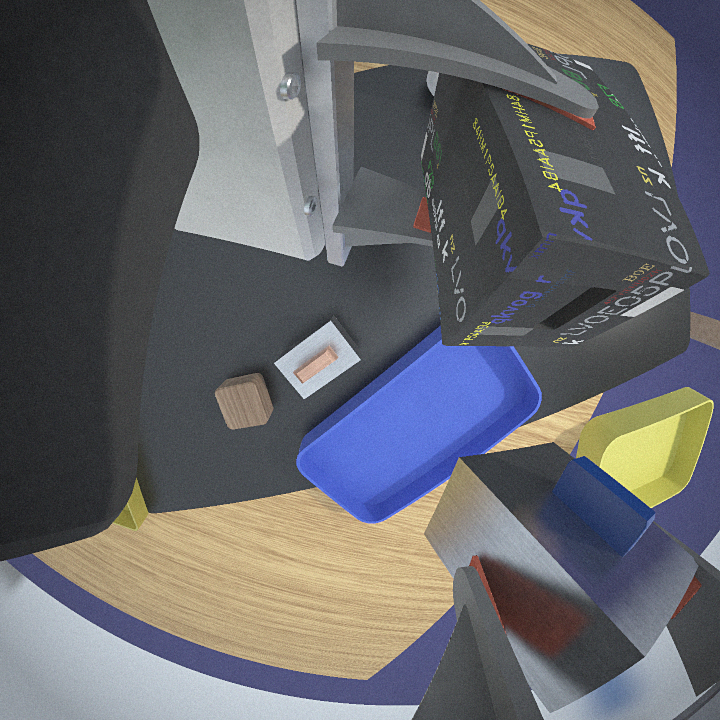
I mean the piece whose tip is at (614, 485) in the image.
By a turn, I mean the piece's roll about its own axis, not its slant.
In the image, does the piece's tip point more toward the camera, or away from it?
Toward
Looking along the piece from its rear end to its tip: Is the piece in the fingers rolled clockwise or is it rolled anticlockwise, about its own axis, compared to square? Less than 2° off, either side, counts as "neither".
Clockwise
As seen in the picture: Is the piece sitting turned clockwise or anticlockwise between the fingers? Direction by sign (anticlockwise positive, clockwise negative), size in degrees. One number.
19.6
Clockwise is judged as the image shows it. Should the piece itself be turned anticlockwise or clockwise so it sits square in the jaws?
Clockwise
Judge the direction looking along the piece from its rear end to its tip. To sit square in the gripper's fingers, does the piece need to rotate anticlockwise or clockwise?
Anticlockwise
